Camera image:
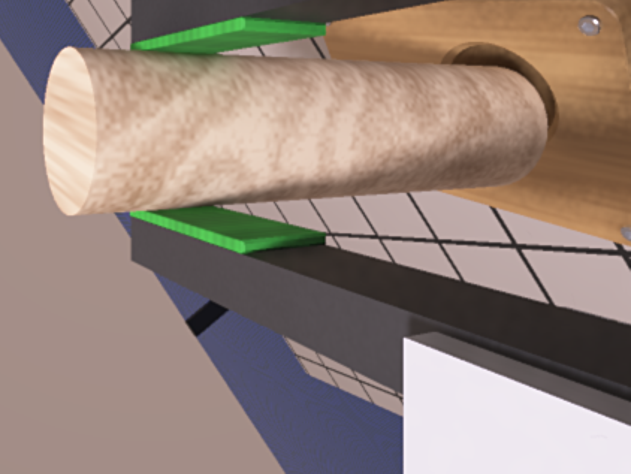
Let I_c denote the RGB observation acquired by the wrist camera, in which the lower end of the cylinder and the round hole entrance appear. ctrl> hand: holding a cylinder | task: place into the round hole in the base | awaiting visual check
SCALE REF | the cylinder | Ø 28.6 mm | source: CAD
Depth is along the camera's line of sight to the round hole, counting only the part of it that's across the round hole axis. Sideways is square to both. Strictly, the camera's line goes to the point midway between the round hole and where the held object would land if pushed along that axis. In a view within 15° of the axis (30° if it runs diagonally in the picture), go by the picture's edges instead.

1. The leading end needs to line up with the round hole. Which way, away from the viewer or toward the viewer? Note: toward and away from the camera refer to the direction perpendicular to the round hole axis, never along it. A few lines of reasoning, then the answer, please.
Leading end at [489, 126], round hole at [494, 97]
Gap along the axis ≈ 13.9 mm
Pushed straight in, it lands at [524, 96]
Its miss has a component of 21.2 px toward the viewer
Scale that way ≈ 2.88 px/mm
Offset = 21.2 / 2.88 = 7.4 mm
Answer: away
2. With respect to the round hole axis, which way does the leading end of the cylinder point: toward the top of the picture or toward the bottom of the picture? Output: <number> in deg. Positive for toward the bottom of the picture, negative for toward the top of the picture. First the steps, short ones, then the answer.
Leading end at [489, 126]
50 mm back along its center line: [324, 128]
If it were straight, that would be at [346, 251]
The difference has a component of 104.0 px toward the top of the picture
At about 4.91 px/mm, that's 104.0 / 4.91 = 21.2 mm
Its rear end leans asin(21.2 / 50) = 25° that way, so its leading end points toward the bottom of the picture
Answer: 25
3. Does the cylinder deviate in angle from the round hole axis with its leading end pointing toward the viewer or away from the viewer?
away
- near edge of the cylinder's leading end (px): [540, 97]
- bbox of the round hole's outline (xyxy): [445, 48, 550, 144]
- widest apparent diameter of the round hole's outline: 118 px
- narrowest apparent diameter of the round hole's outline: 79 px
